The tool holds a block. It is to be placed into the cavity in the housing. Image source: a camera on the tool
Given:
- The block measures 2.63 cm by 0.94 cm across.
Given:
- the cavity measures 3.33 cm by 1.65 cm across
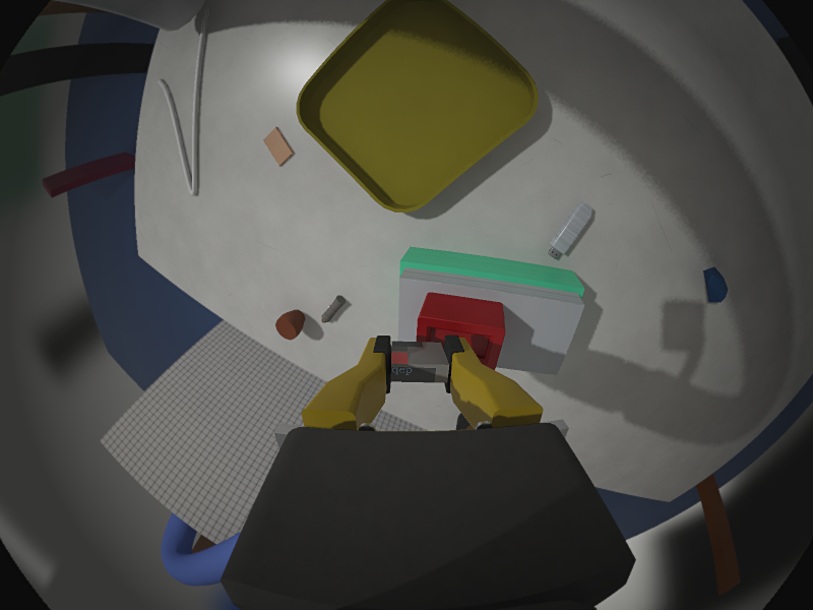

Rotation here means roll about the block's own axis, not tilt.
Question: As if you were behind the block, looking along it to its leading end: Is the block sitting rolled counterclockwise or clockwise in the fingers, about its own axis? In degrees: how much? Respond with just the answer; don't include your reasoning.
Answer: 3 deg clockwise

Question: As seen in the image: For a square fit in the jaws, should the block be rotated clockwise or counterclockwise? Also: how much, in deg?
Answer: 3 deg counterclockwise

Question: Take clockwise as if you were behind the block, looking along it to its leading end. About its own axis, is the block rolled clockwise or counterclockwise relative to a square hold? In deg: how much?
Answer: 3 deg clockwise
